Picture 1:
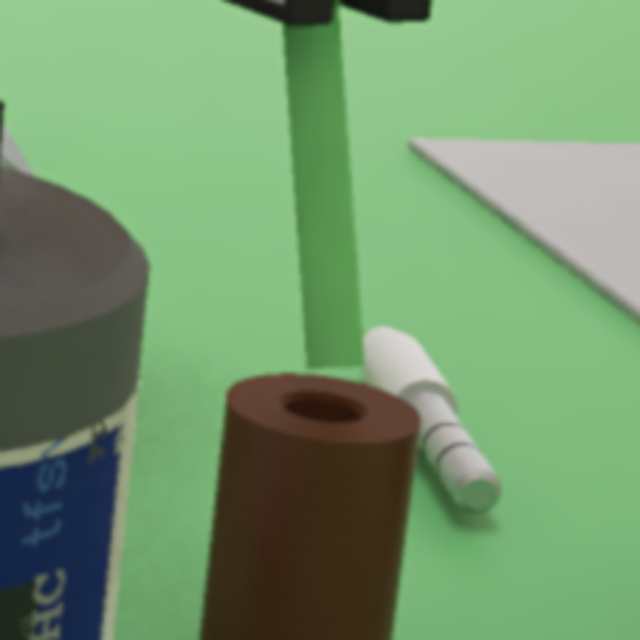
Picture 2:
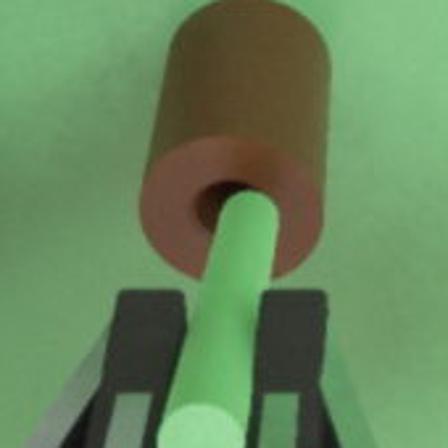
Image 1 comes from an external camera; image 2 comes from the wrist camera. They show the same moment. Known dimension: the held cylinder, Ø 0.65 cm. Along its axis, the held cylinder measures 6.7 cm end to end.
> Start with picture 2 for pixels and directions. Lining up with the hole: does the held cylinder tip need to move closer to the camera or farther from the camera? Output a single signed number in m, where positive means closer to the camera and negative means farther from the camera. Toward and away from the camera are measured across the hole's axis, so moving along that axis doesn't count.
-0.002

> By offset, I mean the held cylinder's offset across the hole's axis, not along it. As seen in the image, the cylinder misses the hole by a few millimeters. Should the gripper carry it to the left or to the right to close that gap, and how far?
To the left, 2 mm

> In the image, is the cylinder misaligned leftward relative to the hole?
No

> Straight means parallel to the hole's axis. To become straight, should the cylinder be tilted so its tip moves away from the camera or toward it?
It should be tilted so its tip moves toward the camera.

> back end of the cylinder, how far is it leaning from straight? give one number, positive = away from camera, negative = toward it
-20.9°

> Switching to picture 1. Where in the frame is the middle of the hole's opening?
[322, 406]

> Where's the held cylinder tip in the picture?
[336, 367]

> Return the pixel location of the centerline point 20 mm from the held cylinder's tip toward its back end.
[323, 190]

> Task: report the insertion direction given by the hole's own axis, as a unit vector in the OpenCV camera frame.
[-0.05, 0.97, 0.25]

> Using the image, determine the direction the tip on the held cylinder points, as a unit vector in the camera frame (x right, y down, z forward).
[0.05, 0.99, -0.09]

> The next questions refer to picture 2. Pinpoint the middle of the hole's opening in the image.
[231, 214]

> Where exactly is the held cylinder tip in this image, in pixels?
[249, 219]

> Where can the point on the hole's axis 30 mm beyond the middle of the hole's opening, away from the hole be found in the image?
[209, 386]

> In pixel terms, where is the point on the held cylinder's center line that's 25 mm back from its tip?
[235, 284]

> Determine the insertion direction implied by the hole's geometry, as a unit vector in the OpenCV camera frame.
[0.00, -0.60, 0.80]

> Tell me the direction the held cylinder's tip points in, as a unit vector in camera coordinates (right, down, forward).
[-0.02, -0.28, 0.96]

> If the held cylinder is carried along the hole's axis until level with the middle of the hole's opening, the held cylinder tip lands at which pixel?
[251, 200]

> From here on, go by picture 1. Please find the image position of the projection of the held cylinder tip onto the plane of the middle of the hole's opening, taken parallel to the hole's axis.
[332, 398]
